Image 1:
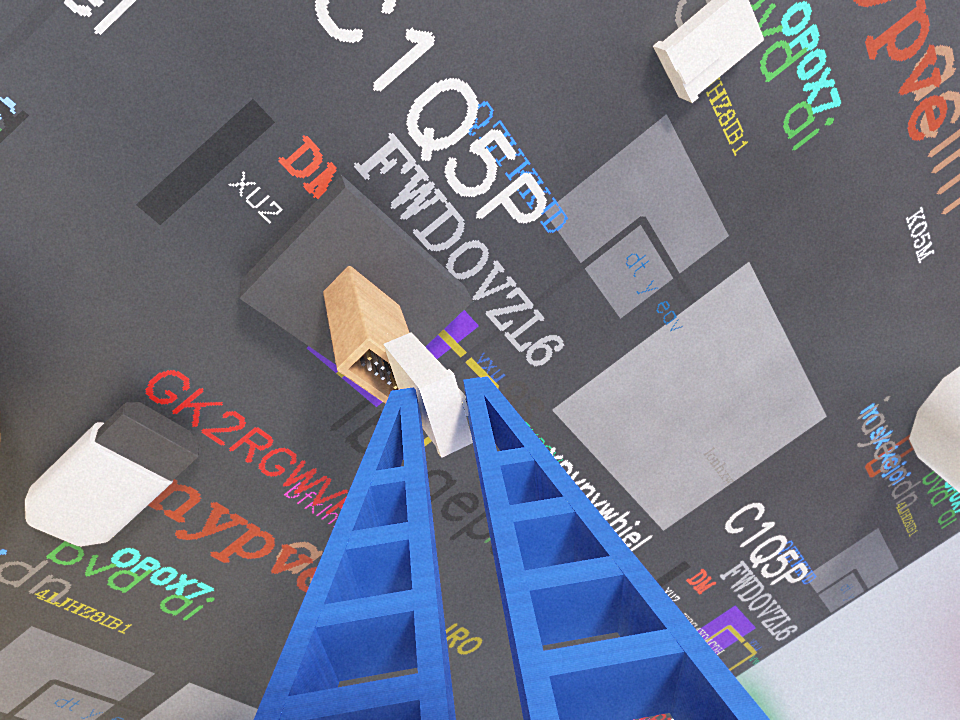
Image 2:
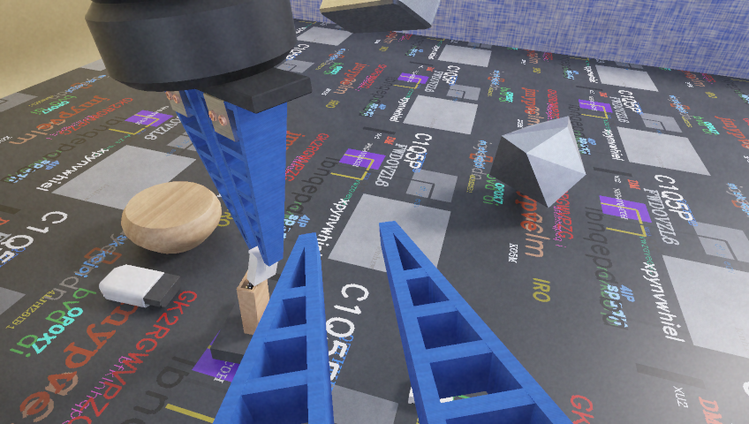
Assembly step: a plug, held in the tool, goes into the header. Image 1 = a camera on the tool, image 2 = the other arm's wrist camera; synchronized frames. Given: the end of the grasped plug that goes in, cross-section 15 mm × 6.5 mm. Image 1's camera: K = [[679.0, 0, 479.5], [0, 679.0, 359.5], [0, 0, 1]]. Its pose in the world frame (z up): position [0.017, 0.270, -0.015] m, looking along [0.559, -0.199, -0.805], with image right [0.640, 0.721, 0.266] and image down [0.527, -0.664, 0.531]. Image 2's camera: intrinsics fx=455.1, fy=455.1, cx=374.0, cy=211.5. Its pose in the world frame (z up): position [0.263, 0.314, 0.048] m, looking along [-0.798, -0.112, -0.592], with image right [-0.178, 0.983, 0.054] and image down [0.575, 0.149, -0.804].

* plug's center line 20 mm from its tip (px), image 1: x=440, y=408
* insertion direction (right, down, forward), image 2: [-0.05, 0.80, 0.59]
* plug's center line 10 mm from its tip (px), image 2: x=263, y=264
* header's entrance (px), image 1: x=383, y=377
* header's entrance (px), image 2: x=251, y=279
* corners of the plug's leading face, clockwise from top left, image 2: x=246, y=279, x=268, y=267, x=275, y=274, x=254, y=286
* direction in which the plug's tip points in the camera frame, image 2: [-0.25, 0.75, 0.62]
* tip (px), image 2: x=261, y=276
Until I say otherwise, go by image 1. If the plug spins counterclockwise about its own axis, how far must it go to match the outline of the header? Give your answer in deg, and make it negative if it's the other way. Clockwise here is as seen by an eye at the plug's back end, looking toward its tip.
31
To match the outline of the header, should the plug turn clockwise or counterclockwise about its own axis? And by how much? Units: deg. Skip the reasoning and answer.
counterclockwise, 31°
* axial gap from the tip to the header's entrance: 3.4 mm
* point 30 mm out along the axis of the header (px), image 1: x=408, y=465
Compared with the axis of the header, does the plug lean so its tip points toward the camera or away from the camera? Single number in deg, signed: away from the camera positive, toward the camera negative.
5
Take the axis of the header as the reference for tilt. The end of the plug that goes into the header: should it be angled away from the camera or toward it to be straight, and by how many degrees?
Toward the camera, 5°
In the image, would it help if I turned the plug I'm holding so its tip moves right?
Yes
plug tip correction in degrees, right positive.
11
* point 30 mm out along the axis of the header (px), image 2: x=245, y=238
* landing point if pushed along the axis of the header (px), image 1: x=403, y=358
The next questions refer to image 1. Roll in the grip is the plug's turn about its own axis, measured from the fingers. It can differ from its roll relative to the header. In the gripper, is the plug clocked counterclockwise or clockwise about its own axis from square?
counterclockwise
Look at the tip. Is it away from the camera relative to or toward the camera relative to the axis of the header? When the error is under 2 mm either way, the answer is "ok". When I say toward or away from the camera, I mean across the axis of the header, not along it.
toward
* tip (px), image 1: x=406, y=366
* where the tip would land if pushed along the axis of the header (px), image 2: x=261, y=281
